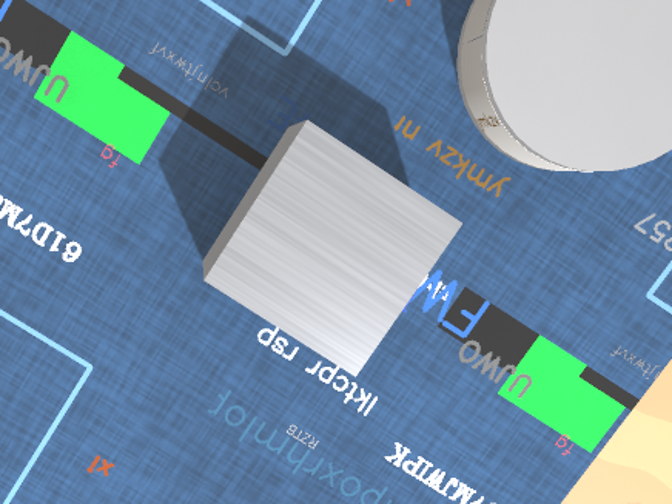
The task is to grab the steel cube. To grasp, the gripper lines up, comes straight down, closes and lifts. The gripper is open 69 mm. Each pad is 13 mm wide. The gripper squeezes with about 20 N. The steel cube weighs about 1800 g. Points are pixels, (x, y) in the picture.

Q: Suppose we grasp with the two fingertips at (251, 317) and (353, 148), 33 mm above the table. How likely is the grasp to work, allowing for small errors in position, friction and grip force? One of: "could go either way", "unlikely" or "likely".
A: could go either way
